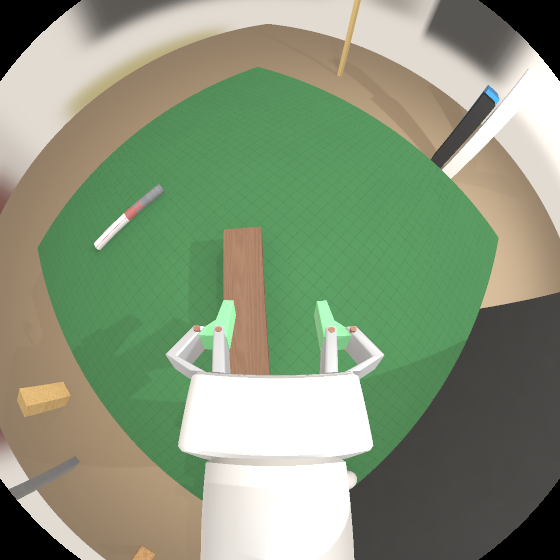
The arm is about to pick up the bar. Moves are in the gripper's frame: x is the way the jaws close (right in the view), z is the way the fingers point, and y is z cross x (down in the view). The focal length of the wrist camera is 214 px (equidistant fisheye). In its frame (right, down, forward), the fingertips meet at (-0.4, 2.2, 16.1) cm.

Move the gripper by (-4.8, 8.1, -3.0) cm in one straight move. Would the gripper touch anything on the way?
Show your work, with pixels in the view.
Path of the gripper's tip: (275, 308) to (225, 386)
Height above the table: 8.2 cm to 4.0 cm
Nothing is in the way.
Answer: No.
